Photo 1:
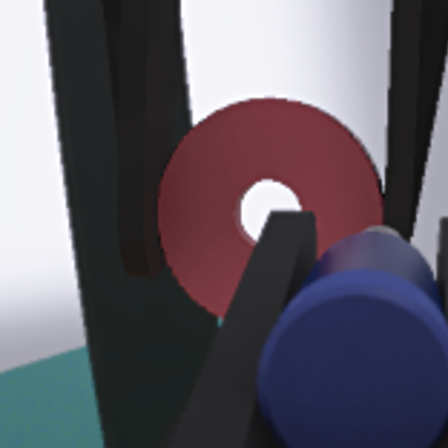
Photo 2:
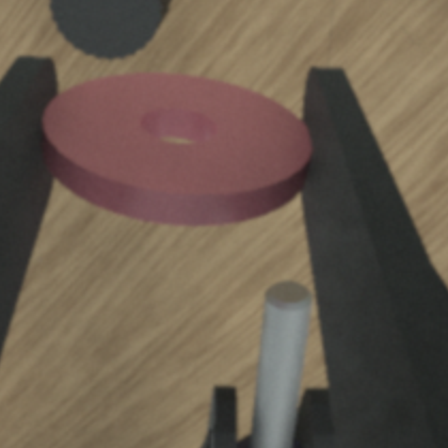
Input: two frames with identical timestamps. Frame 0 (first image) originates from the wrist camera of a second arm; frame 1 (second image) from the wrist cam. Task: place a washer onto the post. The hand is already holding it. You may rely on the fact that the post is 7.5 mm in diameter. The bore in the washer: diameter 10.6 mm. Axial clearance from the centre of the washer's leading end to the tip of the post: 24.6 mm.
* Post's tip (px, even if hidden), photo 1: (379, 253)
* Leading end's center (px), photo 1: (267, 214)
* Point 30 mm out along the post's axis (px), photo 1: (382, 231)
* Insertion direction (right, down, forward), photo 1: [0.01, 0.07, -1.00]
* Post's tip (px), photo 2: (289, 291)
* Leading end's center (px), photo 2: (175, 155)
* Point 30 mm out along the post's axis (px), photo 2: (307, 116)
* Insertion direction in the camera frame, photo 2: [-0.03, 0.93, 0.37]
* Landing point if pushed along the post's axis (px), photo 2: (171, 297)
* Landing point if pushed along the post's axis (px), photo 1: (246, 229)
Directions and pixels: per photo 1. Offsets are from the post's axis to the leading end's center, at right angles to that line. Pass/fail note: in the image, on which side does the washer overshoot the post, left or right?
Left
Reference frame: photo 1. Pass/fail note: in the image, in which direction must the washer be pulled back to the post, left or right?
Right
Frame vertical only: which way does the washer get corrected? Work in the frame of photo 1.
Toward the bottom
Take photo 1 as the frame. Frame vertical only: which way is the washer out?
Toward the top
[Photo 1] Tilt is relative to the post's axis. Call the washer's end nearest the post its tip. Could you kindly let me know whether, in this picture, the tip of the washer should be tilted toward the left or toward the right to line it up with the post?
The tip should be tilted toward the right.
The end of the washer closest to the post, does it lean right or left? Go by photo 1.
It leans left.
